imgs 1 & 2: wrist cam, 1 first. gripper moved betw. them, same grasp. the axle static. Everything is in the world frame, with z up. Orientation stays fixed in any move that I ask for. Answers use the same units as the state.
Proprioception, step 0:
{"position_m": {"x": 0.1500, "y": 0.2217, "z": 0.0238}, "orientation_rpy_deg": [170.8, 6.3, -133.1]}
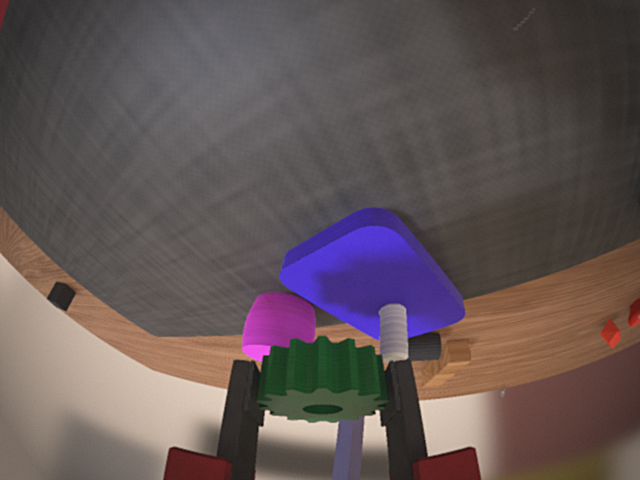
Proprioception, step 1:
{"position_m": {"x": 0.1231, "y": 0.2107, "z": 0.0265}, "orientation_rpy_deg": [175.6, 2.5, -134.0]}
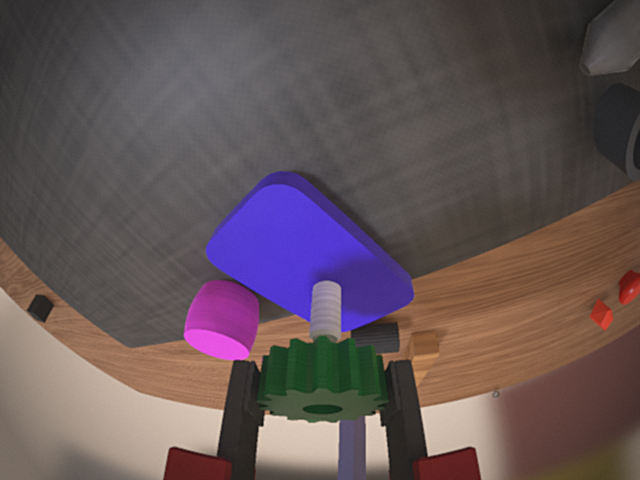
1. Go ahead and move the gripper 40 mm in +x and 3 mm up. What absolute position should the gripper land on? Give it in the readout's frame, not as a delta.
{"x": 0.1631, "y": 0.2107, "z": 0.0295}
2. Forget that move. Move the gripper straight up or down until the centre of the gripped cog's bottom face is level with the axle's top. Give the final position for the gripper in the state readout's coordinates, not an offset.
{"x": 0.1231, "y": 0.2107, "z": 0.0166}
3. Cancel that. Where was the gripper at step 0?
{"x": 0.1500, "y": 0.2217, "z": 0.0238}
